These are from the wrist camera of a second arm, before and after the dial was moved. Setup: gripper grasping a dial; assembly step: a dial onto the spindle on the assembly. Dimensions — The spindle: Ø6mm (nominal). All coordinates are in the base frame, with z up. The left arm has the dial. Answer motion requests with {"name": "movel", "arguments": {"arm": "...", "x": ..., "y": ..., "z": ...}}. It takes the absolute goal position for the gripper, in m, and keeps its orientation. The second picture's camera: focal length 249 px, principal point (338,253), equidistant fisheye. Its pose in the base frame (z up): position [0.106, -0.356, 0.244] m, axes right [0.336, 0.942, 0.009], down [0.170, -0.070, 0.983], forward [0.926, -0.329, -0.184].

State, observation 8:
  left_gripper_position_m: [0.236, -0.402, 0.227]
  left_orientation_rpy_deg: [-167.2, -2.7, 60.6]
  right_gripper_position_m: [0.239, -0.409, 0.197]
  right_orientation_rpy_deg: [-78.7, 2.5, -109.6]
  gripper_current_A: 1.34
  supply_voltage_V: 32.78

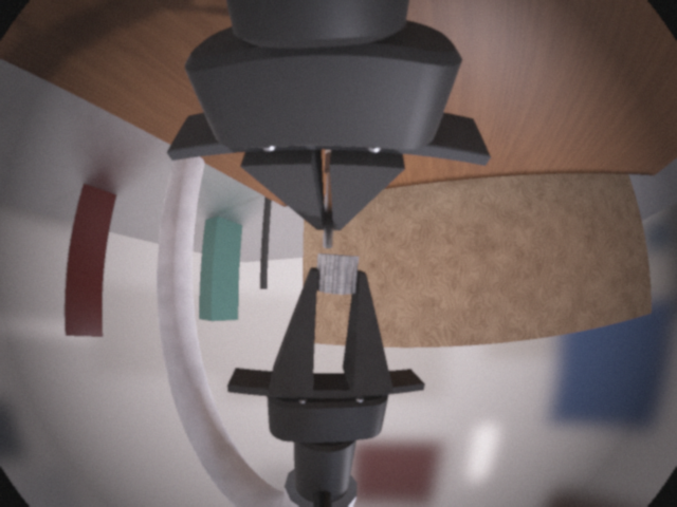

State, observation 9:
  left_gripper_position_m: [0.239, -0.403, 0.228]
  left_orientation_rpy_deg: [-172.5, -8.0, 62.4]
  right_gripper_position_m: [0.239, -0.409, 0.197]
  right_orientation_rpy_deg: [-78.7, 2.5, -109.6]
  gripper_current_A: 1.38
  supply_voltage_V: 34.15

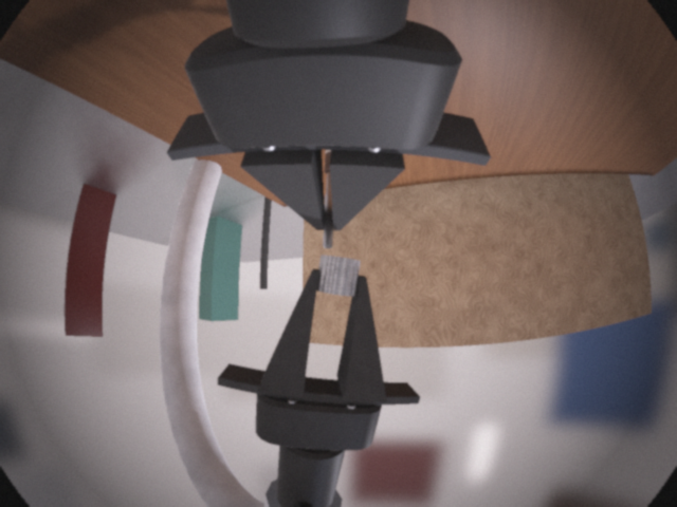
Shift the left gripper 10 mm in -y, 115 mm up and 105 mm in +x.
{"name": "movel", "arguments": {"arm": "left", "x": 0.344, "y": -0.413, "z": 0.343}}
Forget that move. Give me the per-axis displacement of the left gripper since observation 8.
[0.003, -0.001, 0.001]
